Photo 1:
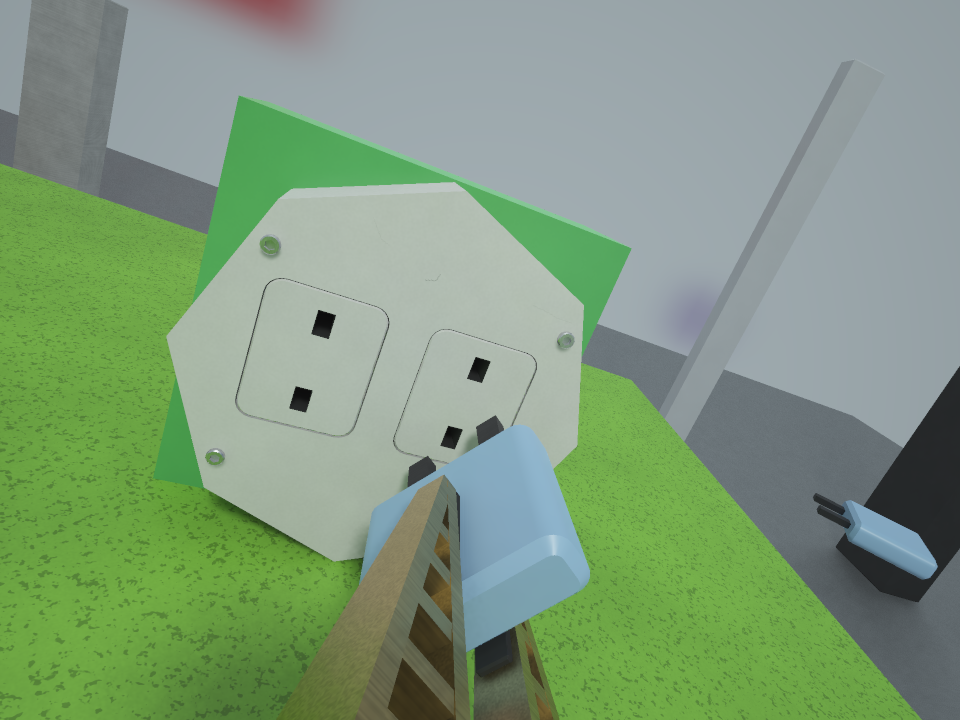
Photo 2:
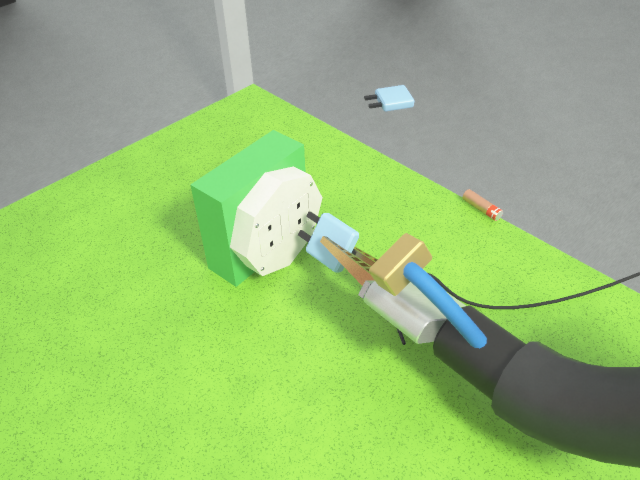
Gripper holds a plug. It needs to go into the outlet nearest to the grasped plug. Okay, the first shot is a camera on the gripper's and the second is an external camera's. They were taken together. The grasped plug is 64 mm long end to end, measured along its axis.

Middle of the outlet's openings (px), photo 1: (464, 404)
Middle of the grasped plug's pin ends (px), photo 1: (455, 445)
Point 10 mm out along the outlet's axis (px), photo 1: (470, 421)
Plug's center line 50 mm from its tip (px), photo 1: (463, 570)
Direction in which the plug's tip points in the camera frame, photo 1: [-0.07, -0.35, 0.94]
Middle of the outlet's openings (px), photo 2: (299, 213)
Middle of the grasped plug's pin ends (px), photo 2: (303, 223)
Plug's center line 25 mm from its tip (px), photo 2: (320, 234)
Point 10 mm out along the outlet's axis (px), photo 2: (306, 217)
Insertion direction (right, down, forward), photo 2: [-0.77, -0.43, 0.48]
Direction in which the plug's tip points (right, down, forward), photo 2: [-0.70, -0.48, 0.53]
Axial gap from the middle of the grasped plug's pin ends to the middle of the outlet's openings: 6 mm
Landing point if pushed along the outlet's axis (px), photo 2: (299, 220)
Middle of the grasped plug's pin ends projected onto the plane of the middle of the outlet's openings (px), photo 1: (452, 434)
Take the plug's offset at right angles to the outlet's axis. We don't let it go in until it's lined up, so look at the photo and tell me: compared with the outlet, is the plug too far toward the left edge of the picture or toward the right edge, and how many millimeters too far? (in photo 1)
Toward the left edge, 6 mm
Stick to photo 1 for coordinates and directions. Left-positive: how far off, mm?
6 mm
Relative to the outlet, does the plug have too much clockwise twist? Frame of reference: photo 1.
Yes.
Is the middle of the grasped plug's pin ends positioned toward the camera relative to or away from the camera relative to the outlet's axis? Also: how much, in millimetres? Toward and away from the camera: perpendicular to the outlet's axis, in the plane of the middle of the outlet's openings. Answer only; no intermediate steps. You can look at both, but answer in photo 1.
Away, 8 mm
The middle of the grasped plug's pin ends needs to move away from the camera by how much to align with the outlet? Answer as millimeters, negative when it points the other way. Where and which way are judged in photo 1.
-8
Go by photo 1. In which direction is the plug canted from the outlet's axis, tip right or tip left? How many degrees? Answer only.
Right, 5°
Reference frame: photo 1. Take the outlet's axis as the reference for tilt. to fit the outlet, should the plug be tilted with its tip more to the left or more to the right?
left
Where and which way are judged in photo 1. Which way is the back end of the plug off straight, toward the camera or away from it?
Toward the camera, by 3°.
